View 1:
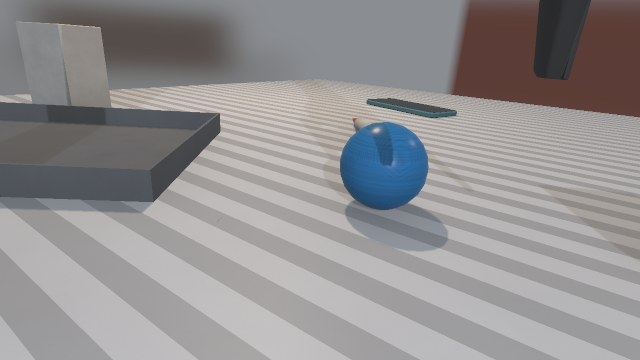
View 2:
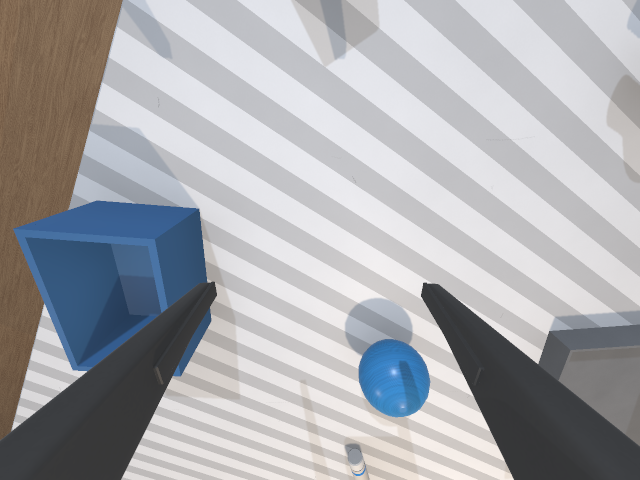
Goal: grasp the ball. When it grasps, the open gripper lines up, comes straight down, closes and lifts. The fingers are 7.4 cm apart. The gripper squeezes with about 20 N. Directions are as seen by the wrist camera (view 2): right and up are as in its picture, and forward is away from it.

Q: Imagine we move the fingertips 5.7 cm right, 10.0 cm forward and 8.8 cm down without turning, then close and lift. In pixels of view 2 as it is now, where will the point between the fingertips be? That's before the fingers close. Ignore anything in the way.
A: (395, 381)

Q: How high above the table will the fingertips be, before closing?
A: 3.1 cm

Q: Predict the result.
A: It's held firmly, and lifts cleanly.

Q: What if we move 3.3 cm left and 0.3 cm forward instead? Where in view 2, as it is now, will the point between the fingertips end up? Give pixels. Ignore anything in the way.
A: (229, 286)

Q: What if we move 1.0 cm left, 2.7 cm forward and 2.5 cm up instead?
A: (298, 223)

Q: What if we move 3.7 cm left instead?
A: (217, 288)

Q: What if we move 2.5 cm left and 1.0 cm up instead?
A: (249, 261)

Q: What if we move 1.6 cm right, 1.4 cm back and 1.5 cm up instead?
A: (370, 246)

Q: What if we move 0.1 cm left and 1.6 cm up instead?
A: (316, 244)

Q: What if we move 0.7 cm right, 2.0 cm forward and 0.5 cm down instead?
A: (336, 291)
